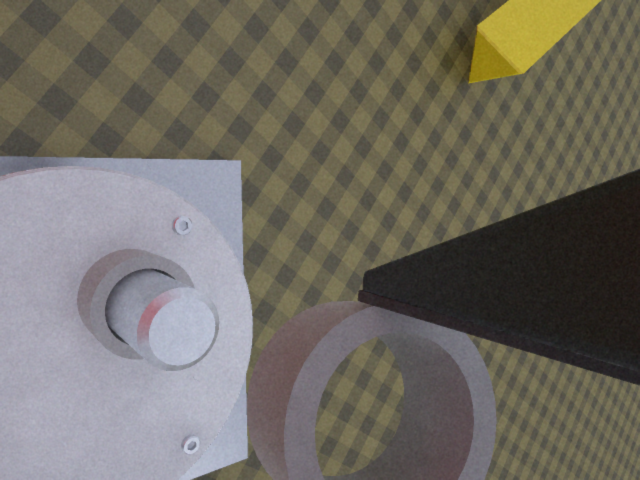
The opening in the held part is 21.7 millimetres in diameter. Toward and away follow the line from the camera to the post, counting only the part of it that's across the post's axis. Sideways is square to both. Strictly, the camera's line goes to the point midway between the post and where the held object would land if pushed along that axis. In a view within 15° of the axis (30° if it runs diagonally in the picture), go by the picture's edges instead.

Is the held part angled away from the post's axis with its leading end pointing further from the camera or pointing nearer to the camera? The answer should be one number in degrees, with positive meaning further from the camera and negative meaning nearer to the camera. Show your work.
Leading end at [341, 399]
10 mm back along its center line: [373, 413]
If it were straight, that would be at [388, 425]
The difference has a component of 16.0 px nearer to the camera
At about 5.13 px/mm, that's 16.0 / 5.13 = 3.1 mm
Its tail end leans asin(3.1 / 10) = 18° that way, so its leading end points further from the camera
Final answer: 18
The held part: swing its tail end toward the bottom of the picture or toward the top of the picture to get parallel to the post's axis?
Down
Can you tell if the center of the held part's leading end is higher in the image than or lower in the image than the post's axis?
Higher
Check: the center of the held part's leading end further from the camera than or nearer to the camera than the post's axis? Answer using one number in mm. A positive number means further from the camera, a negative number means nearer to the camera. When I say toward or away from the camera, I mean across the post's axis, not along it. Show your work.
Leading end at [341, 399], post at [183, 331]
Gap along the axis ≈ 54.0 mm
Pushed straight on, it lands at [196, 317]
Its miss has a component of 3.2 px further from the camera
Scale that way ≈ 3.88 px/mm
Offset = 3.2 / 3.88 = 0.8 mm
Final answer: 0.8
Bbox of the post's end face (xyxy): [148, 297, 215, 365]
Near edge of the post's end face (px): [155, 315]
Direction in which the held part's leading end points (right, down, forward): [-0.38, 0.10, 0.92]
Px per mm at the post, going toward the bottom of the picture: 4.5
